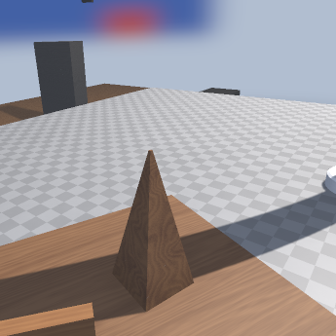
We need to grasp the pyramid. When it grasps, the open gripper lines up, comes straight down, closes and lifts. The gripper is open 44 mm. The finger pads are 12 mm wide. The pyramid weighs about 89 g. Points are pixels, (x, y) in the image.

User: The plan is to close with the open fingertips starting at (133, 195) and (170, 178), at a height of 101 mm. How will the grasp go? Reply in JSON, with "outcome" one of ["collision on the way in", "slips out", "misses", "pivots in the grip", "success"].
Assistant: {"outcome": "success"}
